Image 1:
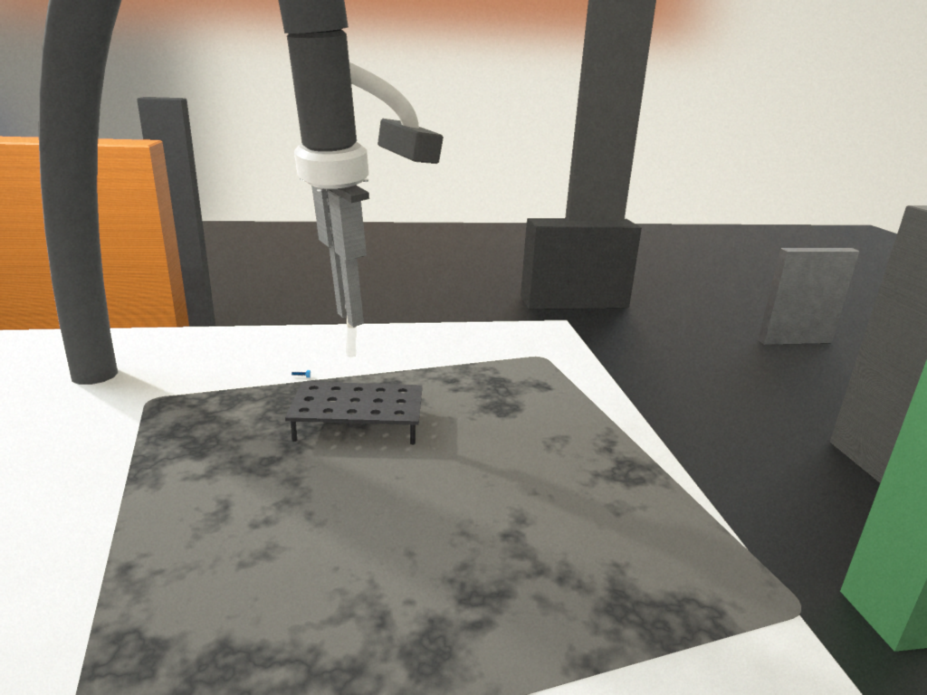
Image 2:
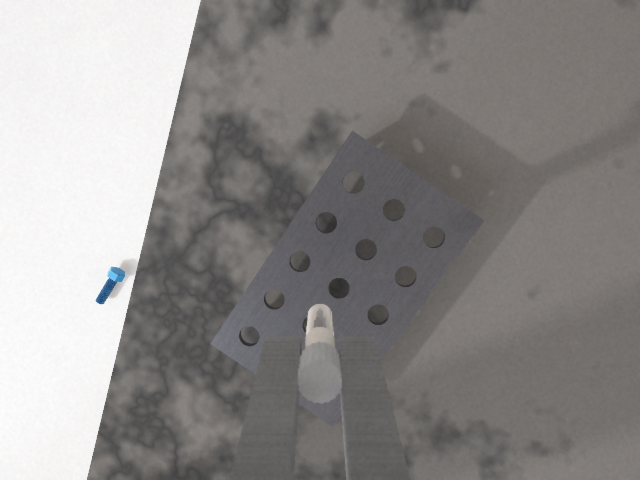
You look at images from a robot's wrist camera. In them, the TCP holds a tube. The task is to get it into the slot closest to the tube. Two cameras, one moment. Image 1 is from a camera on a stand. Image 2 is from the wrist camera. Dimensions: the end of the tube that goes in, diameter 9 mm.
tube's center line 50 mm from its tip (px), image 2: (320, 364)
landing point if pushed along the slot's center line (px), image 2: (327, 288)
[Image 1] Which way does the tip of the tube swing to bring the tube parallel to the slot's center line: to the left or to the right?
right
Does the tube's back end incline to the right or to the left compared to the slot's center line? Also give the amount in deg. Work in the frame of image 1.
right, 2 degrees
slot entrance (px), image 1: (355, 400)
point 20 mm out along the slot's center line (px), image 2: (337, 298)
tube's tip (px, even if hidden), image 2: (320, 314)
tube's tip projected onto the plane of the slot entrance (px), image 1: (352, 397)
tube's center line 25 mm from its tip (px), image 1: (351, 331)
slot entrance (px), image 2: (339, 288)
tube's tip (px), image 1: (351, 355)
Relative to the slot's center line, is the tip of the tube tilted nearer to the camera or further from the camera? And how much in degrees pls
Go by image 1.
further, 4 degrees
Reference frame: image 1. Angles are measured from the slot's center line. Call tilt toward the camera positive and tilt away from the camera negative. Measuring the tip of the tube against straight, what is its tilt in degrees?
-4°
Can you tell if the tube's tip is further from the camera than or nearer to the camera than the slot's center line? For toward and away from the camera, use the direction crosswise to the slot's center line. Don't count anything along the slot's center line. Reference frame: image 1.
further
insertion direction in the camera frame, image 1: [-0.04, 0.91, 0.41]
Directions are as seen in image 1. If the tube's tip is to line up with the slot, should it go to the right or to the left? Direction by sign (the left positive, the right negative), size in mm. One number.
-2
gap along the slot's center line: 45 mm
